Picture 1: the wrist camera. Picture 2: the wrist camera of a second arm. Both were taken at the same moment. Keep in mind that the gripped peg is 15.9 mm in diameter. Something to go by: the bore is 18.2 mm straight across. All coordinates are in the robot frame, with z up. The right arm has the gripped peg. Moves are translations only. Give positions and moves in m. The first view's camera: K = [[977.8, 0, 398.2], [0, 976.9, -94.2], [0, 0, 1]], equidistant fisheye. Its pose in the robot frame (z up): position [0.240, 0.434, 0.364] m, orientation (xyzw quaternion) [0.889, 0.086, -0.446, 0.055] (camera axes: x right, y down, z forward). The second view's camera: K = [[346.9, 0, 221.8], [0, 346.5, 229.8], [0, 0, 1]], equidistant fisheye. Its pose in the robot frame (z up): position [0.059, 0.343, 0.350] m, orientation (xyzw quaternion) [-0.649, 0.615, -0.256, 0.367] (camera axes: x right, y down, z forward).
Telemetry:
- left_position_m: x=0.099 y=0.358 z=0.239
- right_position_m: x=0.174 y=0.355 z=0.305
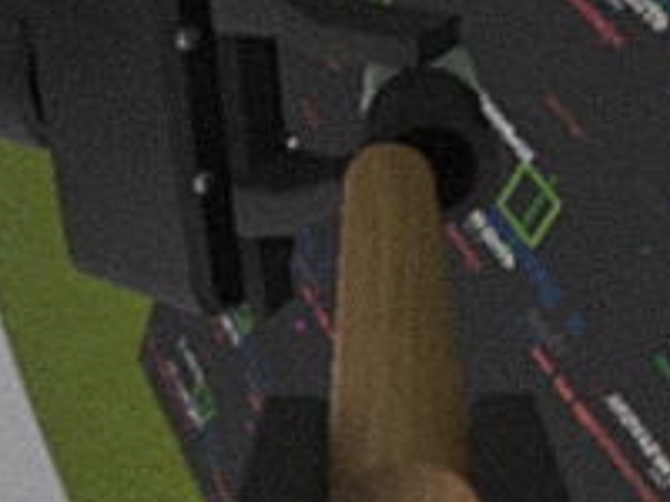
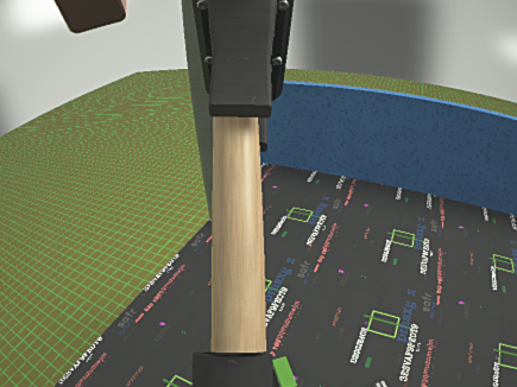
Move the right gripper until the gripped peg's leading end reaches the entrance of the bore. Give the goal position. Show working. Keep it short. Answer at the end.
Now at x=0.174 y=0.355 z=0.305
Move by x=0.003 y=0.003 z=-0.007
x: 0.174 + 0.003 = 0.177
y: 0.355 + 0.003 = 0.358
z: 0.305 - 0.007 = 0.298
Answer: x=0.177 y=0.358 z=0.298

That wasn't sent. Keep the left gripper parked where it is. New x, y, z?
x=0.099 y=0.358 z=0.239
